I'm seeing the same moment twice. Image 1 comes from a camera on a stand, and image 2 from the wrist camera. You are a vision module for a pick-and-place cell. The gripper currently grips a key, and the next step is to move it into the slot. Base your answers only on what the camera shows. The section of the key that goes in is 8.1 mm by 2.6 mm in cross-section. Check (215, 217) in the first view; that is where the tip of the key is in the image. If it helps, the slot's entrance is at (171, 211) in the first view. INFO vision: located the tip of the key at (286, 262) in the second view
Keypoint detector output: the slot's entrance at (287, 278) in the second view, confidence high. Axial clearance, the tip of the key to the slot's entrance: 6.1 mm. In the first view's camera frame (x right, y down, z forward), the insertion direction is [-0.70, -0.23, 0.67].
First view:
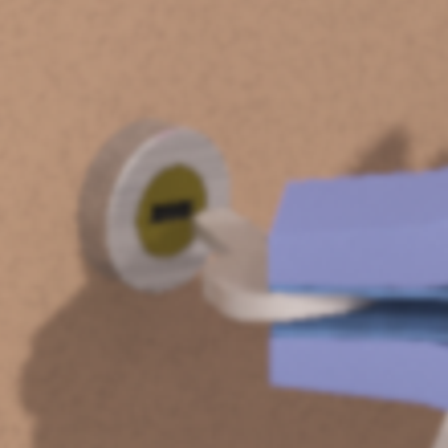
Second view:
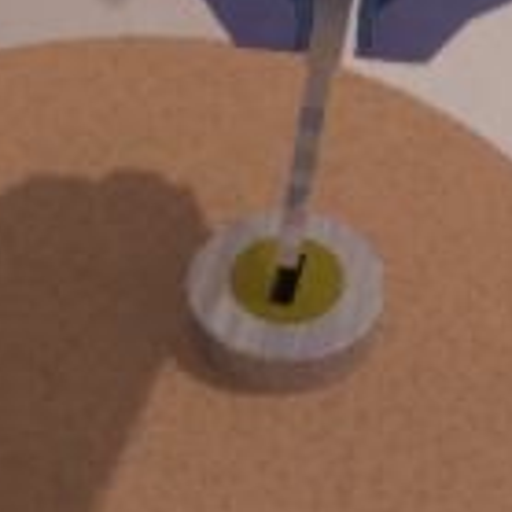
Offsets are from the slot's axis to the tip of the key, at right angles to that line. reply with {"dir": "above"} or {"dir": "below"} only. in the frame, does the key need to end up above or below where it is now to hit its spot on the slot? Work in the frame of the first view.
{"dir": "below"}
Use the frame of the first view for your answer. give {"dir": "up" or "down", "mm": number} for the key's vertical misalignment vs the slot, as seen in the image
{"dir": "up", "mm": 1.2}
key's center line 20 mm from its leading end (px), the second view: (314, 98)
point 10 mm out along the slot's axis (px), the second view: (290, 222)
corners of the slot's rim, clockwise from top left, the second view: (282, 250), (306, 255), (291, 307), (267, 303)
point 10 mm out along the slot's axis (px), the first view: (219, 228)
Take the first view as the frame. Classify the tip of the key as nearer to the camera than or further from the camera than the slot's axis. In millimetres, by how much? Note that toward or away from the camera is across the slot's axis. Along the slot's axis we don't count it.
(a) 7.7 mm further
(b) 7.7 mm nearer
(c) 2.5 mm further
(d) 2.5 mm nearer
c
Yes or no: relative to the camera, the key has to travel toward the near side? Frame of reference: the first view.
Yes
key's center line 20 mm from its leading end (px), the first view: (256, 252)
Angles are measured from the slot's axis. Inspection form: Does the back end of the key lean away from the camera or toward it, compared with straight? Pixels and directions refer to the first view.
The back end leans 26.2° toward the camera.
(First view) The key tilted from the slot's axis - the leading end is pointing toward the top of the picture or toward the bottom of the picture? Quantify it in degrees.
7.6 degrees up
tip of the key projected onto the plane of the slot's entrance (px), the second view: (284, 296)
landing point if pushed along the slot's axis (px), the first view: (185, 207)
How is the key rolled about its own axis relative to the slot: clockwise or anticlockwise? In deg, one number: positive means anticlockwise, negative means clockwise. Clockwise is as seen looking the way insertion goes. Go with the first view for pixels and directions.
7.6
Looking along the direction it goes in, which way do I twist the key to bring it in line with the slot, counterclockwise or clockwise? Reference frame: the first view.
Twist it 7.6° clockwise.
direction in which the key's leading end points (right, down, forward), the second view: [-0.19, 0.95, 0.24]
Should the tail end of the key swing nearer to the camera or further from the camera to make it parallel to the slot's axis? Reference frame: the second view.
nearer
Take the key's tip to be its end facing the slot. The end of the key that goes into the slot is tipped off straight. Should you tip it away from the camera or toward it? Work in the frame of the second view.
away
